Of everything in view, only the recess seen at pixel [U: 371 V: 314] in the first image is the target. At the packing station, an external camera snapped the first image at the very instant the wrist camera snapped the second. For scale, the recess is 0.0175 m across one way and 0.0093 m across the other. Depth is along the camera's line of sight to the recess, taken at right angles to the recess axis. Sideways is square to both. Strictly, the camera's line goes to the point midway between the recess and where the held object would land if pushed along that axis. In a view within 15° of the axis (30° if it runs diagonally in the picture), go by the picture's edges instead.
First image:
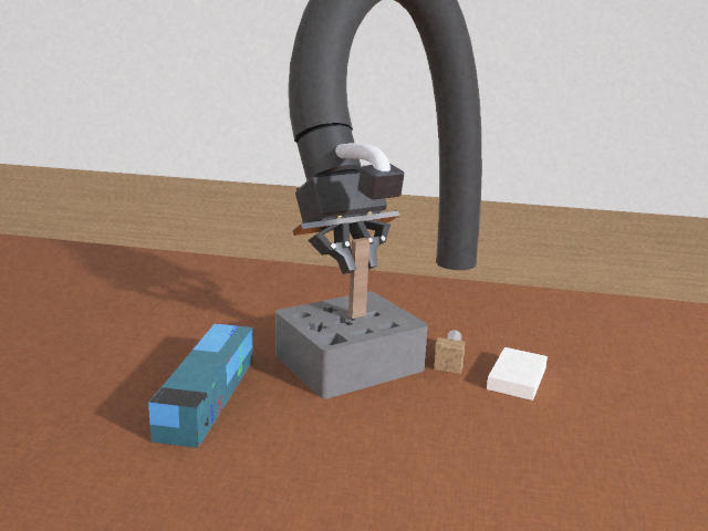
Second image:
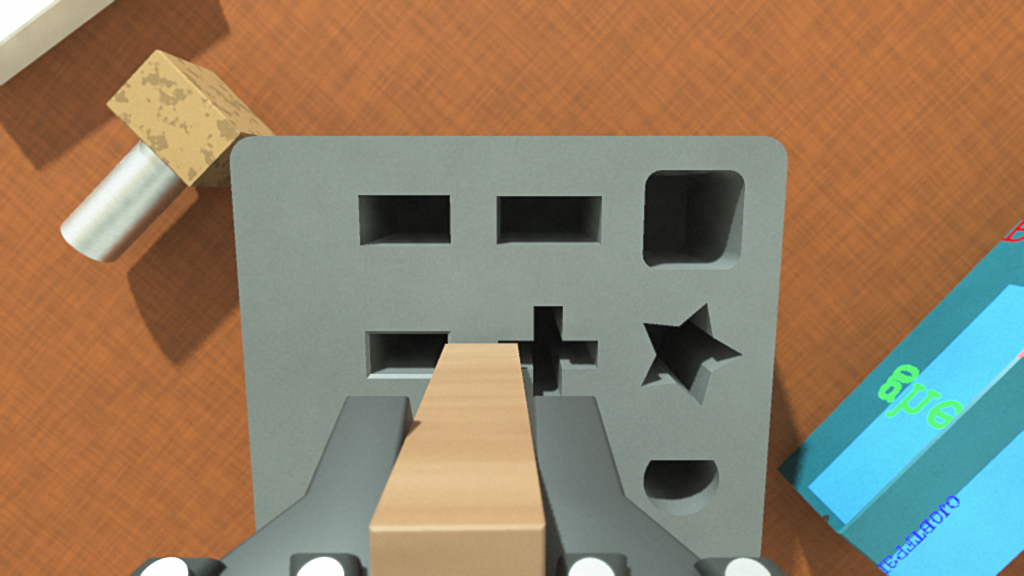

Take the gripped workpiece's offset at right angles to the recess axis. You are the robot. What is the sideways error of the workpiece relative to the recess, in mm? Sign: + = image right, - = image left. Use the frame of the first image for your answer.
-13.9 mm
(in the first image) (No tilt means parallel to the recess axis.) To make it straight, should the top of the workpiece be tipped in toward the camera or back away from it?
It should be tipped 3 degrees back away from the camera.
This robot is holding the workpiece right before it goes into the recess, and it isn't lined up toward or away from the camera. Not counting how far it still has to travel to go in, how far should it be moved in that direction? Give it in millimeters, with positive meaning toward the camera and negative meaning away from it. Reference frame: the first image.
-8.7 mm
